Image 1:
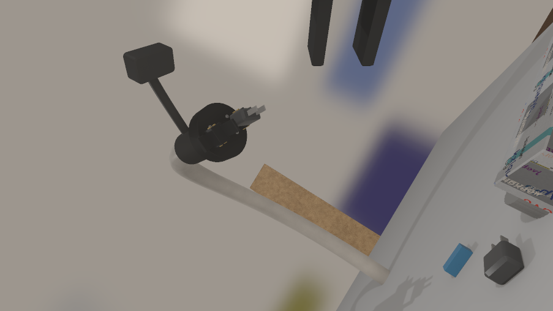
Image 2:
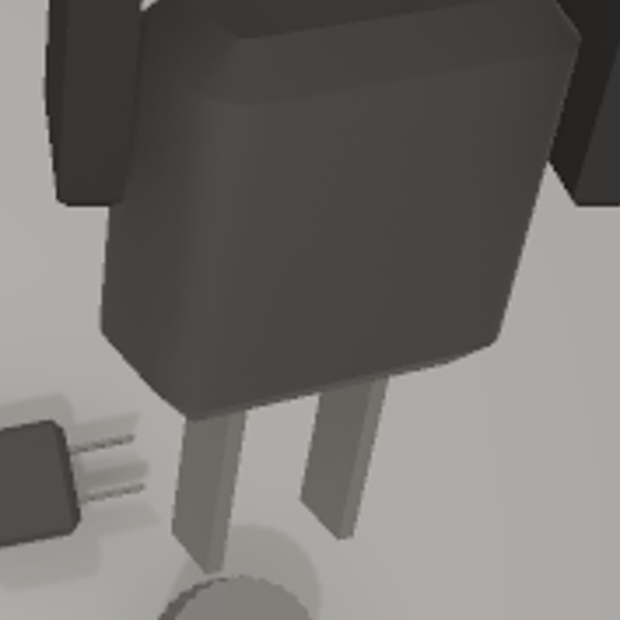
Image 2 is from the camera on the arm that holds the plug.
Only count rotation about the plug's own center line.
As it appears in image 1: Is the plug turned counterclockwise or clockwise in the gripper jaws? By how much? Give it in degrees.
21.2° clockwise

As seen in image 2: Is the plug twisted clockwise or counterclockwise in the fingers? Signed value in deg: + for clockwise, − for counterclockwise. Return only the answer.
-21.2
